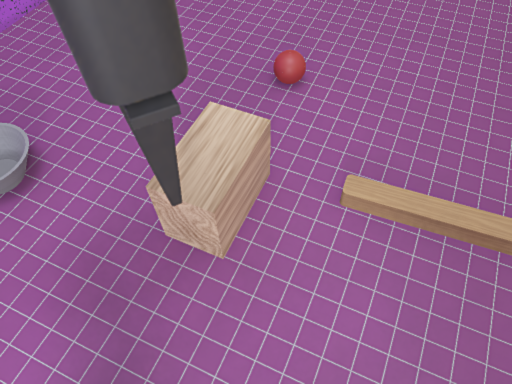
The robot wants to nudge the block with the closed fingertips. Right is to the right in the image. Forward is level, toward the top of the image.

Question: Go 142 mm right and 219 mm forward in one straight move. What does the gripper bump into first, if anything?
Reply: Nothing
